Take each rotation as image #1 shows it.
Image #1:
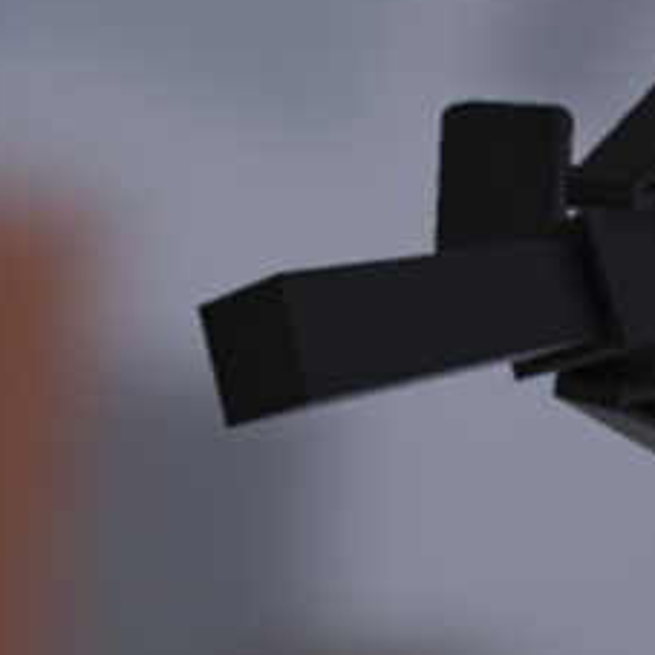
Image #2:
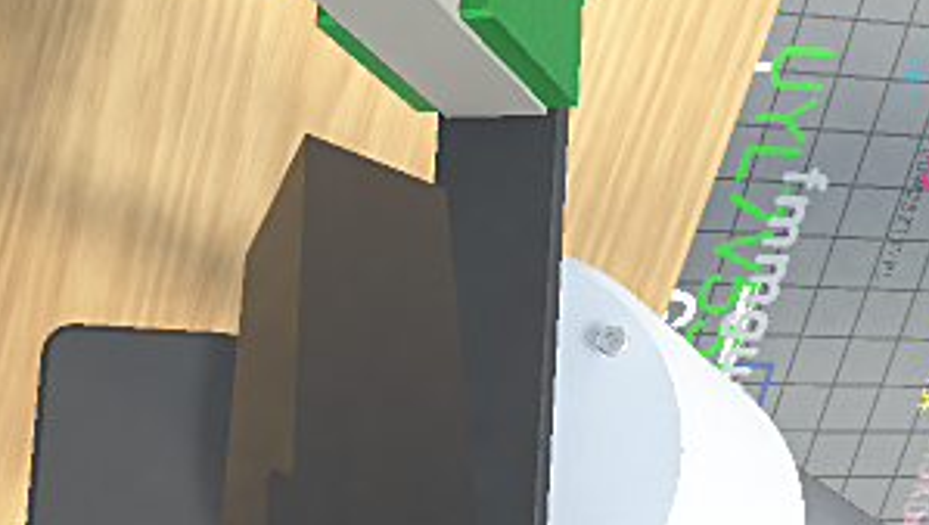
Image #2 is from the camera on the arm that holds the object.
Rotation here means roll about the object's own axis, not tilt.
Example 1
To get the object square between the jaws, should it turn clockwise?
Yes
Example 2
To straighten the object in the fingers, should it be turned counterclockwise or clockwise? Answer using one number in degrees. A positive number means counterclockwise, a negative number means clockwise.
-24
